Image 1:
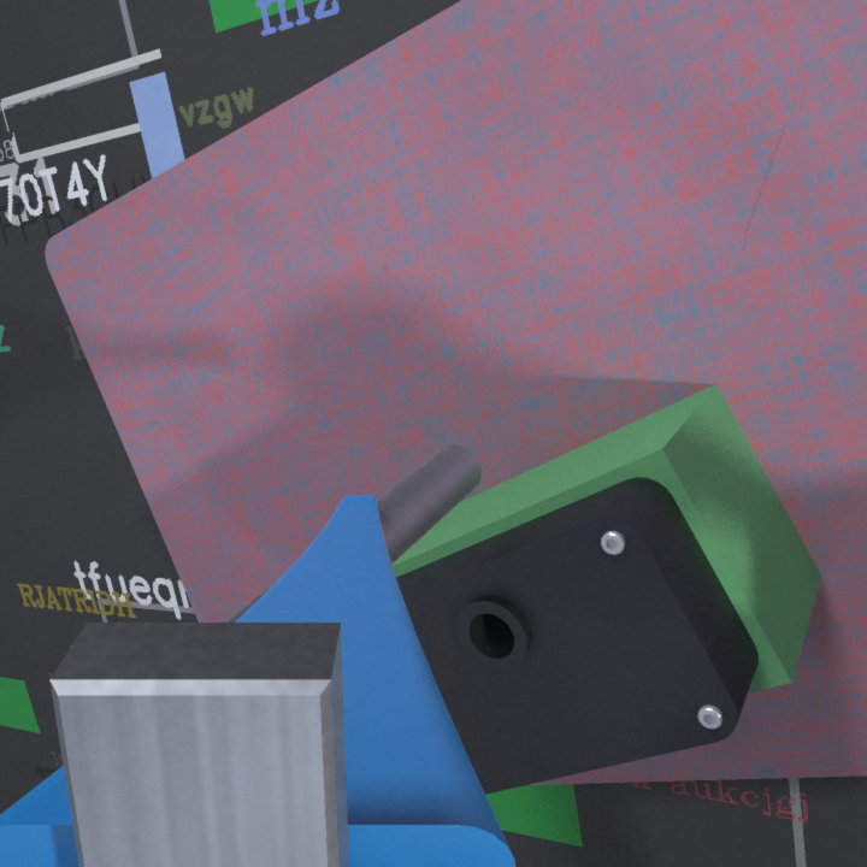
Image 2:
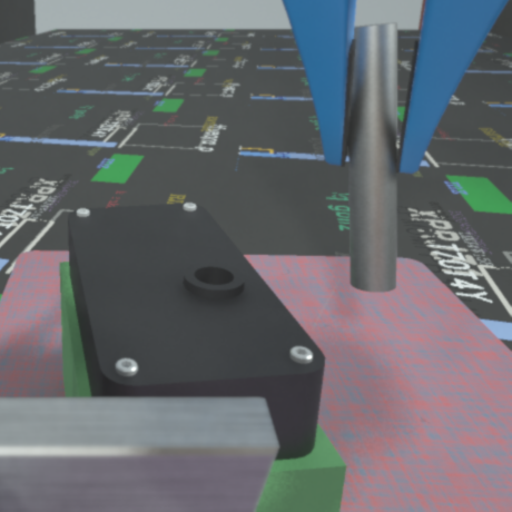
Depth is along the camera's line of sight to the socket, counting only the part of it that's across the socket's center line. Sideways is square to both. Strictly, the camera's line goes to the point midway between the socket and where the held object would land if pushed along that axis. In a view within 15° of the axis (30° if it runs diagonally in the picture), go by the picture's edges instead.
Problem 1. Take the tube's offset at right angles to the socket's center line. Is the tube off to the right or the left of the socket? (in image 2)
It's off to the right.
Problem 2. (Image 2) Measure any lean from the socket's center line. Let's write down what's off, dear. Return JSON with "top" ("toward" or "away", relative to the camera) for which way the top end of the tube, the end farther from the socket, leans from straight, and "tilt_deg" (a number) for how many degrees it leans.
{"top": "away", "tilt_deg": 5}
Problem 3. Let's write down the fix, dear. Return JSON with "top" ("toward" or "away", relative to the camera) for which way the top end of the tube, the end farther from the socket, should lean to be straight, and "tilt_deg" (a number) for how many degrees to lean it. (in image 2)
{"top": "toward", "tilt_deg": 5}
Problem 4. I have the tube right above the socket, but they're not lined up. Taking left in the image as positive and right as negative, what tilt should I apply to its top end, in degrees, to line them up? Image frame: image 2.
-7°
